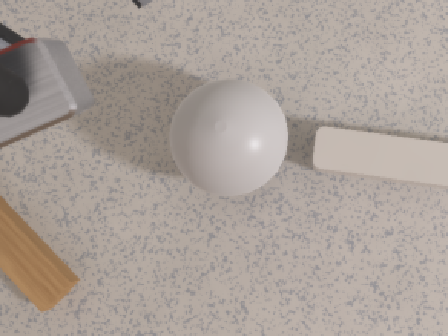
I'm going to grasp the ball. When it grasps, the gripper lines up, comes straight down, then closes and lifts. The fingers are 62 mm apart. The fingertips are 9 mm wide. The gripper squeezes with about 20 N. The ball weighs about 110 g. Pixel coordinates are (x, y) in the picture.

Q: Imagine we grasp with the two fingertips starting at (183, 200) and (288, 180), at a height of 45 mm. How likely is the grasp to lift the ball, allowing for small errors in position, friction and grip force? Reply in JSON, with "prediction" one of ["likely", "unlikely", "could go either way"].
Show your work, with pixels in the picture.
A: Way in: clear.
The fingers overlap it by 12 mm from their tips.
They meet a corner or a slope.
That's too steep for friction to hold.
Answer: {"prediction": "unlikely"}
